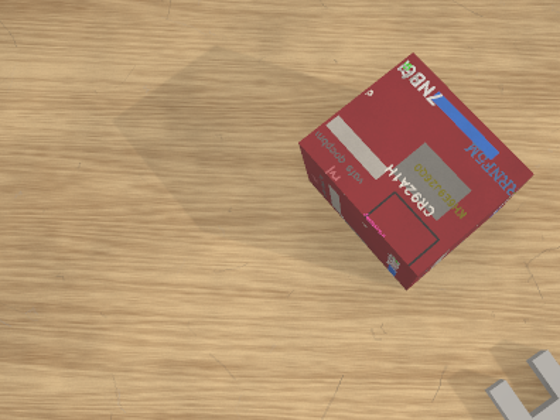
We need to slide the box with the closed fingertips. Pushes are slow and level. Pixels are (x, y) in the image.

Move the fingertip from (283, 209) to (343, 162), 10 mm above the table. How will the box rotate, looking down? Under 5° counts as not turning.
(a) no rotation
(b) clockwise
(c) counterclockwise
b
